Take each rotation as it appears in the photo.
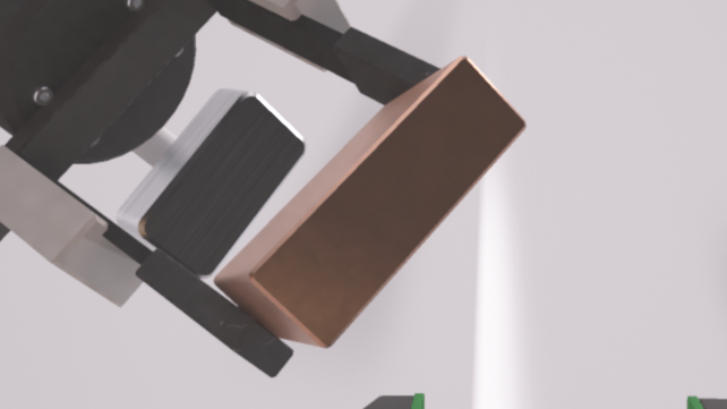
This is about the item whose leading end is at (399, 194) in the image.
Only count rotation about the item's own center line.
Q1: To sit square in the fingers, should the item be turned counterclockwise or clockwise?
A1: counterclockwise
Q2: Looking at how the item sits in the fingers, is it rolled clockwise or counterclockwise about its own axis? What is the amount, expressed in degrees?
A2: clockwise, 5 degrees
